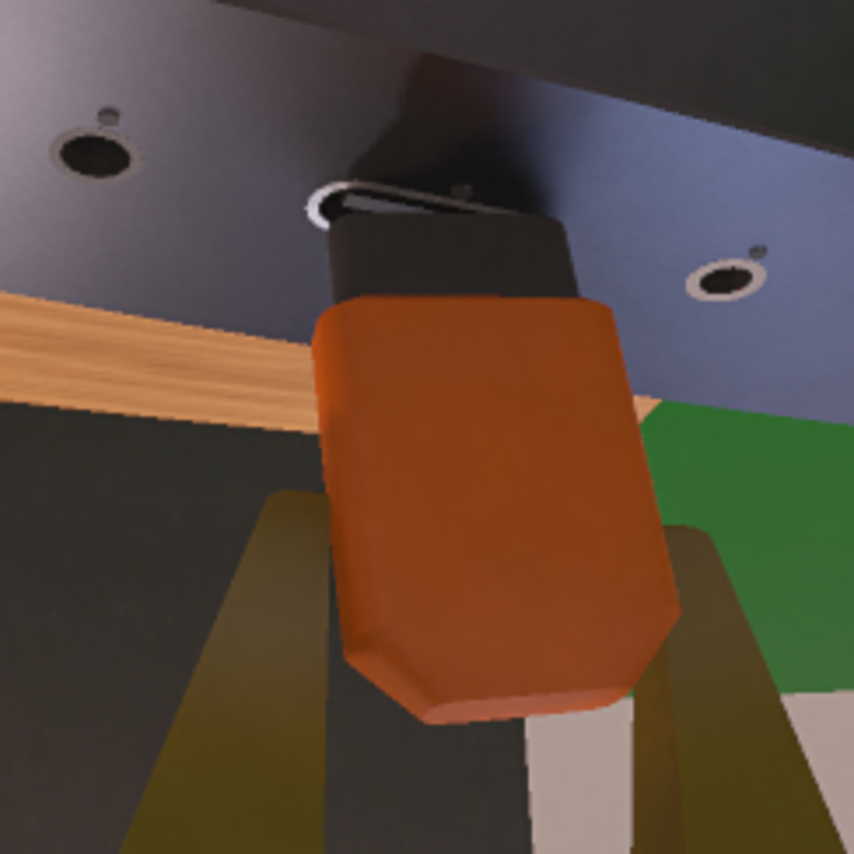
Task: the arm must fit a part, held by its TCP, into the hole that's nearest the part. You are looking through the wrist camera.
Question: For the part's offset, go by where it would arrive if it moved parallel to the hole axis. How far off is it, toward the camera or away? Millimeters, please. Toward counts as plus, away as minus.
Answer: +2.4 mm
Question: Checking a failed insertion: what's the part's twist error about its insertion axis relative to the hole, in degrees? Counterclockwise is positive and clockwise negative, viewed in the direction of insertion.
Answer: 9°
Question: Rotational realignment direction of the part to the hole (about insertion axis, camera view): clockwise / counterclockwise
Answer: clockwise
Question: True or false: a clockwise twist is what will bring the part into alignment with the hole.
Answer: True
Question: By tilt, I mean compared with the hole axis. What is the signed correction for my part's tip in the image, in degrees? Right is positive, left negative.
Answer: 6°
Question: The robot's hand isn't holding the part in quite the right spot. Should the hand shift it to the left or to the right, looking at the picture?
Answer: It should shift it to the left.
